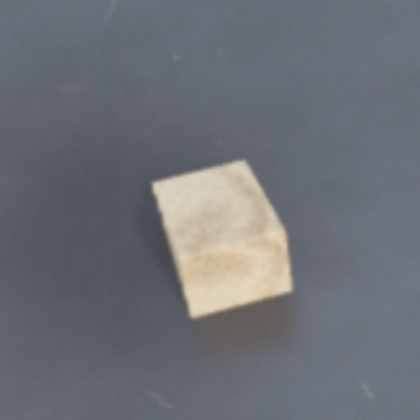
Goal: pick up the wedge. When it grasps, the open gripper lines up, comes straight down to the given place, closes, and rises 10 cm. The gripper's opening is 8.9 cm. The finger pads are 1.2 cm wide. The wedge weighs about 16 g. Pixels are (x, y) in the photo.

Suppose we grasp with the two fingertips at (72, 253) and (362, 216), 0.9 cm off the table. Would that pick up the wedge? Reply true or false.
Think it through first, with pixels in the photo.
Way in: clear.
The fingers overlap it by 1.2 cm from their tips.
Width at the pads: 3.2 cm
Once gripped, the pads press on it about 10° from head-on.
Weight: about 16 g
Center of mass: (222, 235), 0.0 cm horizontally from the middle of where it's gripped
The pads can hold that.
Answer: true
